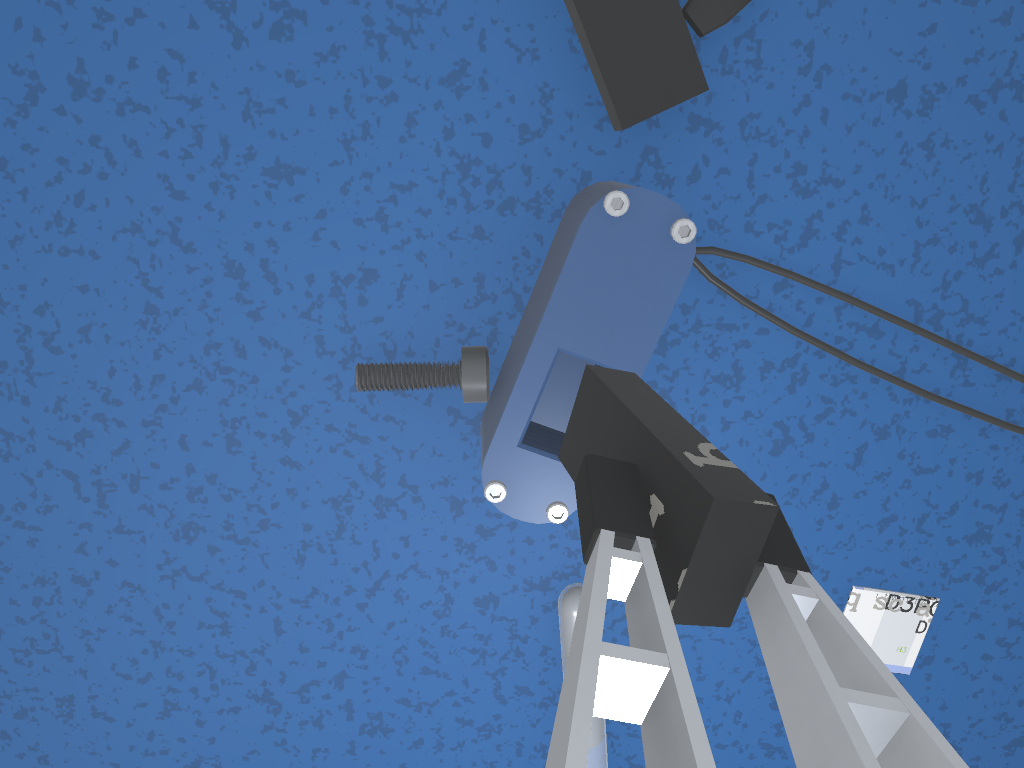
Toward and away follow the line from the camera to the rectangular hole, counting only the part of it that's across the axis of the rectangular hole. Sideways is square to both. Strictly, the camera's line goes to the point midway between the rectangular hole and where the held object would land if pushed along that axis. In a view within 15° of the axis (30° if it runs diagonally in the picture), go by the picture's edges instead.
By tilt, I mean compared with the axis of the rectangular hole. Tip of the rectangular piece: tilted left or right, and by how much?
Left by 9°
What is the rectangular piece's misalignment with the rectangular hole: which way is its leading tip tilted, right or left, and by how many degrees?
Left, 9 degrees
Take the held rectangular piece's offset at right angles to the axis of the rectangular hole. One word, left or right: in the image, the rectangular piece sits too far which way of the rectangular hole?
right
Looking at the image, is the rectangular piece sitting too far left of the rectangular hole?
No
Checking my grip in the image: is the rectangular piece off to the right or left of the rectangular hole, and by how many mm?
Right, 5.5 mm
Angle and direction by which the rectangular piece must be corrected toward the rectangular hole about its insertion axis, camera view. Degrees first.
7° clockwise
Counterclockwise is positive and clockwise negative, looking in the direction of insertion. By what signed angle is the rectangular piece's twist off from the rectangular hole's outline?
+7°
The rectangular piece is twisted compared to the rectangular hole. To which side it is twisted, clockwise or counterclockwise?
Counterclockwise
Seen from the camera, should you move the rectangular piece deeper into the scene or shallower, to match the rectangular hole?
Deeper
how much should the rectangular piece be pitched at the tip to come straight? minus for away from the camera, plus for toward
-9°
